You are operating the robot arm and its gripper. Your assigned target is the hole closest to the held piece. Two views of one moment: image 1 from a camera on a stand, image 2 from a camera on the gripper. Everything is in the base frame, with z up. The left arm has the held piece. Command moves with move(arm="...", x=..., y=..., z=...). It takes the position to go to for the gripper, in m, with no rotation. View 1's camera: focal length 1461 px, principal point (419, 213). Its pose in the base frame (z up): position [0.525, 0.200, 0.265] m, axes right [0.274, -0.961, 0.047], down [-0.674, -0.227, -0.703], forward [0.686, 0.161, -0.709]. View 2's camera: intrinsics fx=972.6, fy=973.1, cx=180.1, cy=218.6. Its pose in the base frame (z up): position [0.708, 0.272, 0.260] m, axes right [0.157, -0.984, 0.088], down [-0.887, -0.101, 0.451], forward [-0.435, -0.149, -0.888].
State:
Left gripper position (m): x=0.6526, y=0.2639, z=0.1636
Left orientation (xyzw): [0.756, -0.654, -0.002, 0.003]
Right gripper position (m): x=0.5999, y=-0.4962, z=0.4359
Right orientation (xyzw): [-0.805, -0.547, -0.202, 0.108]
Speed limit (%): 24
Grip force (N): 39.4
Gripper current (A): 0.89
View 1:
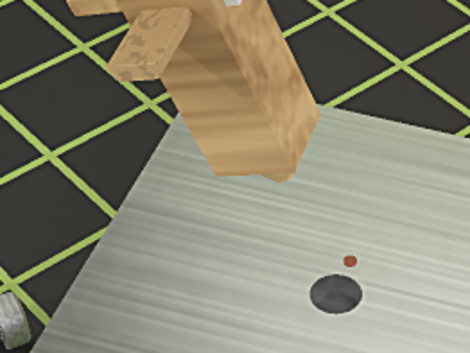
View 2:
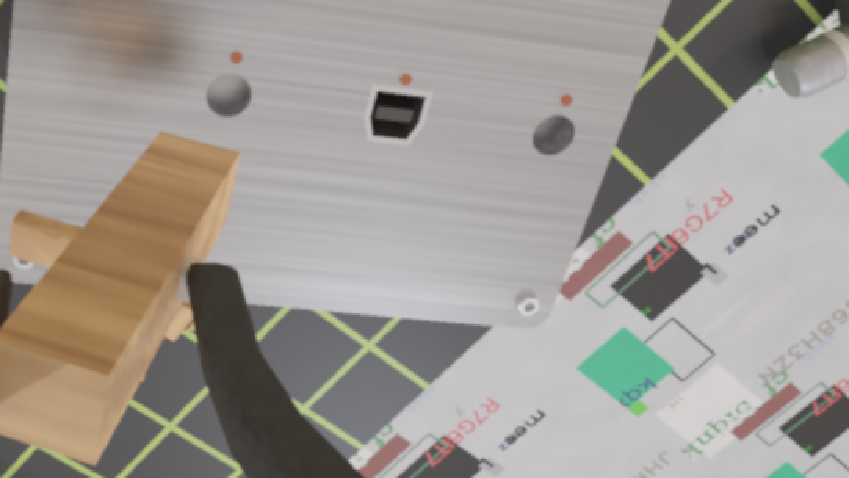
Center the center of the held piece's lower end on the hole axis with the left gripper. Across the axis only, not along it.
move(arm="left", x=0.6550, y=0.2574, z=0.1636)
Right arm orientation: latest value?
[-0.805, -0.547, -0.202, 0.108]
